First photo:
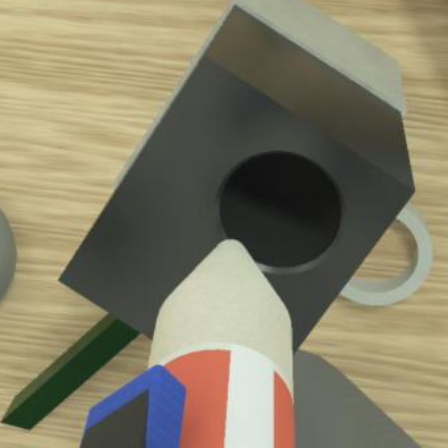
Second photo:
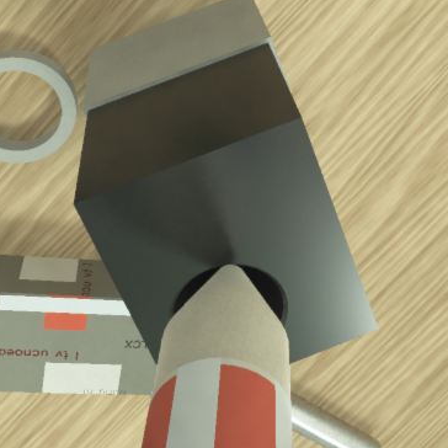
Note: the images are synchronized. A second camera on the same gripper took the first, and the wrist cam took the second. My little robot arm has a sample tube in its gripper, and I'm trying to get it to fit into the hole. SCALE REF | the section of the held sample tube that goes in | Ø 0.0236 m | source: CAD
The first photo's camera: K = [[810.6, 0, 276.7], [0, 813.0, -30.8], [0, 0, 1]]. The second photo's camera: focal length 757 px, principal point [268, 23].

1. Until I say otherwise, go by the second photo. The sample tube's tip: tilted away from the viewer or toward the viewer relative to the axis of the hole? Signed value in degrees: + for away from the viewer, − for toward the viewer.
2.0
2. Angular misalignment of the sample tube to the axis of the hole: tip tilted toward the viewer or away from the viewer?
away
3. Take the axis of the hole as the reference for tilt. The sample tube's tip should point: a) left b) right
a
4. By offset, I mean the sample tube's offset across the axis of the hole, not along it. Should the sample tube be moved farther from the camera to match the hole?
Yes
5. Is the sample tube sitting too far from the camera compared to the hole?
No
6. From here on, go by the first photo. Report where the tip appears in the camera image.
[230, 252]
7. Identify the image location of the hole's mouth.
[279, 213]
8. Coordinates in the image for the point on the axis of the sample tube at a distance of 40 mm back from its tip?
[216, 421]
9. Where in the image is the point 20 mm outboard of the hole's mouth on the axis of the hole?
[270, 268]
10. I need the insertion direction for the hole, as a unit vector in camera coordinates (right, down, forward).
[0.08, -0.18, 0.98]
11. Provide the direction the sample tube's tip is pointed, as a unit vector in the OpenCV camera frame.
[0.00, -0.31, 0.95]
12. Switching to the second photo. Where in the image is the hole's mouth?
[229, 314]
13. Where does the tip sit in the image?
[230, 276]
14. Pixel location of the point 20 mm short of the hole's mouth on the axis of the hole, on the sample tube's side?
[240, 384]
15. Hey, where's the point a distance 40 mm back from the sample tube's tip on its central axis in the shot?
[218, 432]
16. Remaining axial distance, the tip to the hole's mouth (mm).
2.7 mm
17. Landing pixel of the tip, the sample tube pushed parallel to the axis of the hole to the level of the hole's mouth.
[229, 268]
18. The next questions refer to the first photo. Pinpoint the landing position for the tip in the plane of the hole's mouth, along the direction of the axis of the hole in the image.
[232, 245]
